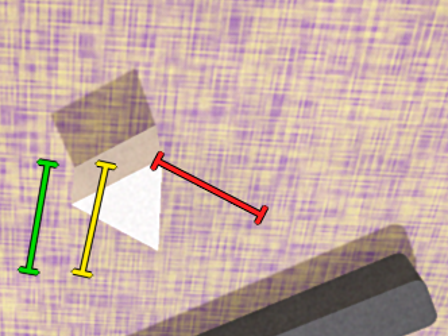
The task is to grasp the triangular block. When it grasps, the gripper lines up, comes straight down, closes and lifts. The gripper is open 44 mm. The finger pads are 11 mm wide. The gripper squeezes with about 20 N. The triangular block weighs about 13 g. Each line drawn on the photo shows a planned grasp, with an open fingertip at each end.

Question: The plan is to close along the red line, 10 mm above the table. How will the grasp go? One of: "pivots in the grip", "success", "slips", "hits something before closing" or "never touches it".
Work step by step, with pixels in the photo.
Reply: Open fingertips: [157, 160] and [261, 214]
Way in: a finger hits the triangular block at [149, 195].
Answer: hits something before closing
